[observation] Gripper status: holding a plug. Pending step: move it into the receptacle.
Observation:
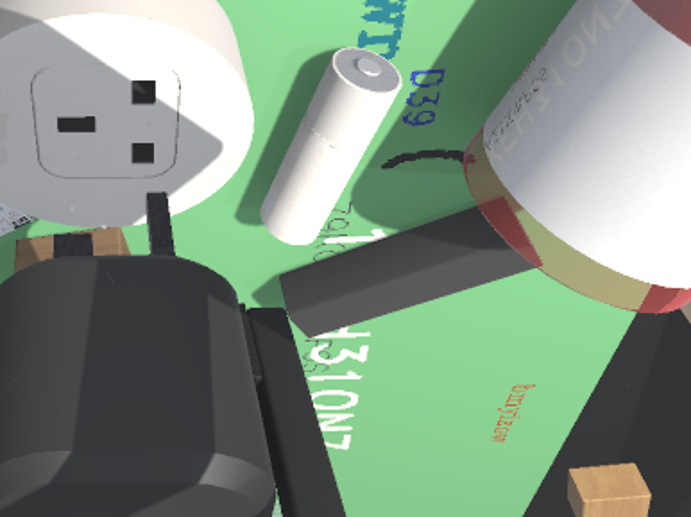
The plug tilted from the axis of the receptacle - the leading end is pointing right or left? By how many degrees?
1° left
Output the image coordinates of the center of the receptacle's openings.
(105, 124)
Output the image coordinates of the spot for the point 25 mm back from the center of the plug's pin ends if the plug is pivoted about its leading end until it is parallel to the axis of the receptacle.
(112, 353)
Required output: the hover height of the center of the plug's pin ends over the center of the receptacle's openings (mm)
39.5
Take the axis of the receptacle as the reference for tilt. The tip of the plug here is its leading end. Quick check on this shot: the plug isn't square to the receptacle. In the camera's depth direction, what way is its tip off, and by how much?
Away from the camera, 2°
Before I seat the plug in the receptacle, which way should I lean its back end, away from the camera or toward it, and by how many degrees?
Away from the camera, by 2 degrees.
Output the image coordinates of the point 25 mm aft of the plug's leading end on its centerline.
(115, 351)
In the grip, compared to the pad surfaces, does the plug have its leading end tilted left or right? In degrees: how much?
1° left
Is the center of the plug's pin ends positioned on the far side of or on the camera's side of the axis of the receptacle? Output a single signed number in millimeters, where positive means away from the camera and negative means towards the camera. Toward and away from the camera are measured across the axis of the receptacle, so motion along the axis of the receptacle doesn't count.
-7.9
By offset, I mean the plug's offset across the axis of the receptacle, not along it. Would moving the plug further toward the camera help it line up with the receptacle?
No
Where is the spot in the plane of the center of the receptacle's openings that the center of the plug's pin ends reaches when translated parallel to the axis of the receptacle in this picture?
(105, 102)
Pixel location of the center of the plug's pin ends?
(109, 237)
